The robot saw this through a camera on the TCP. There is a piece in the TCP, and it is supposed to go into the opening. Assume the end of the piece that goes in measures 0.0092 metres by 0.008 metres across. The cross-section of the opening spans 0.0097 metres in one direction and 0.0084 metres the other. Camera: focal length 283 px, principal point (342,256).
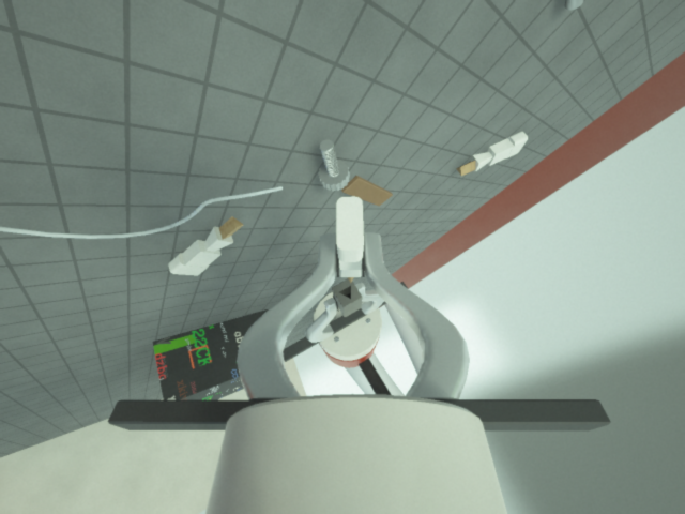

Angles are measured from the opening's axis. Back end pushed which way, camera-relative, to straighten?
Away from the camera.
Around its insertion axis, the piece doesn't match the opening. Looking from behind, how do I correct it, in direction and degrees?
Counter-clockwise by 30°
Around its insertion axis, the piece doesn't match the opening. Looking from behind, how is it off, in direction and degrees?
Clockwise by 30°
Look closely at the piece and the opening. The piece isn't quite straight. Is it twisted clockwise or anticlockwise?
clockwise
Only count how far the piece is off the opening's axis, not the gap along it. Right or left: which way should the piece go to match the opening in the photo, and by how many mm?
Left, 3 mm
